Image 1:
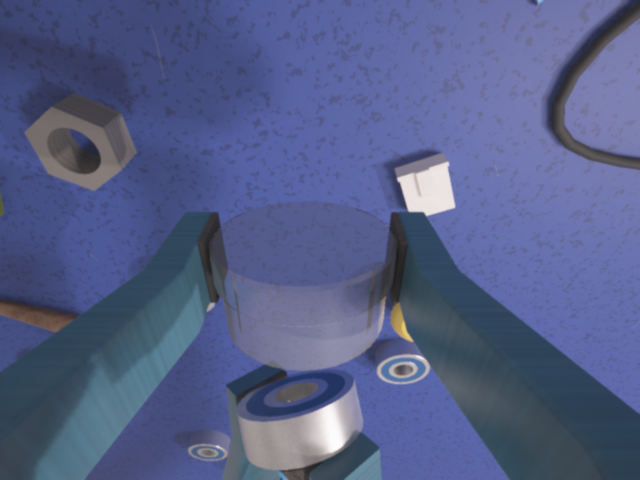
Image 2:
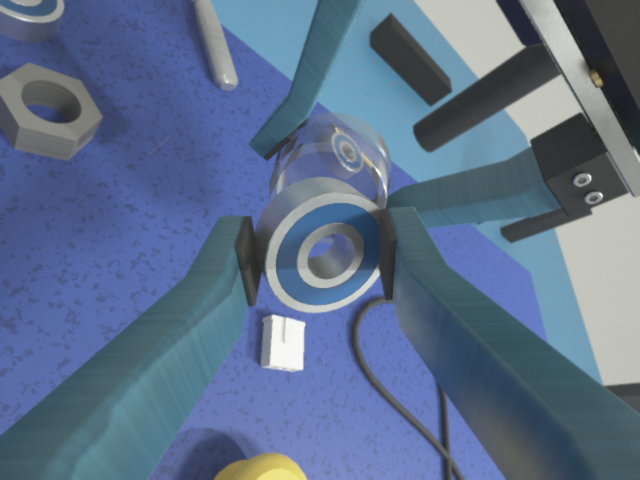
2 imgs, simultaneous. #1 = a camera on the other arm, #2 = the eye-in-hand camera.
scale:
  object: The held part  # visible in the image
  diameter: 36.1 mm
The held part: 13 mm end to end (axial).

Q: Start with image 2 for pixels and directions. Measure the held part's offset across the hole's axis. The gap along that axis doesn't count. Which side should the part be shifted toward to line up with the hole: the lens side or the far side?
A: the far side
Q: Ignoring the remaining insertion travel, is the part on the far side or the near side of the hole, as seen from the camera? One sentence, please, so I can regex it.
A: It is on the near side.
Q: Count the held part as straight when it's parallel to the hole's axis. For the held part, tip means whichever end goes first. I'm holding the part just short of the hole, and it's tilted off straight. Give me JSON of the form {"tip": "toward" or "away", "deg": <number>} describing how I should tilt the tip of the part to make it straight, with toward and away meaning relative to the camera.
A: {"tip": "toward", "deg": 18}
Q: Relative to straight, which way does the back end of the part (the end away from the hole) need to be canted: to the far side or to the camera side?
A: Far side
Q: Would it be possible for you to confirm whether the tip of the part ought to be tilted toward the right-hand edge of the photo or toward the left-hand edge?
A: It ought to be tilted toward the right-hand edge.
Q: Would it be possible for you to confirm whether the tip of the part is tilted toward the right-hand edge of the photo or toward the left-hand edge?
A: It is tilted toward the left-hand edge.
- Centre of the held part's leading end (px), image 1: (296, 391)
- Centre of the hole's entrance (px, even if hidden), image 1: (305, 312)
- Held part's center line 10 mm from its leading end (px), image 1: (303, 424)
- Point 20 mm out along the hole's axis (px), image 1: (306, 364)
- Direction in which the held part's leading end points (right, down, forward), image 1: [-0.21, -0.98, 0.03]
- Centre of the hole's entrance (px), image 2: (326, 198)
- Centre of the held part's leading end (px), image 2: (314, 236)
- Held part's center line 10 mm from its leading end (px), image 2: (327, 252)
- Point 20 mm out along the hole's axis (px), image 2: (318, 232)
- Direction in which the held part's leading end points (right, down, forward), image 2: [-0.37, -0.43, 0.82]
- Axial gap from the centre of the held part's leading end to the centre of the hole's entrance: 28.1 mm
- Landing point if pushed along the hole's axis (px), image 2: (326, 187)
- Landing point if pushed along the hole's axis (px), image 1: (292, 319)
